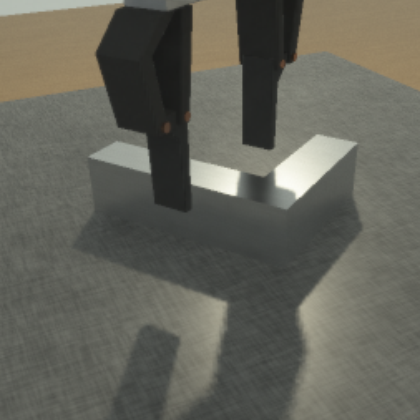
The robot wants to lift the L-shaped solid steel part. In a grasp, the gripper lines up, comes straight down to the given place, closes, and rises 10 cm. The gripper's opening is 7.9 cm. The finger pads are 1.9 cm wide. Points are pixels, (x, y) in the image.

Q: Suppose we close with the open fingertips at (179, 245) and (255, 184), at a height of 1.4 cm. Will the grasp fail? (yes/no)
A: no
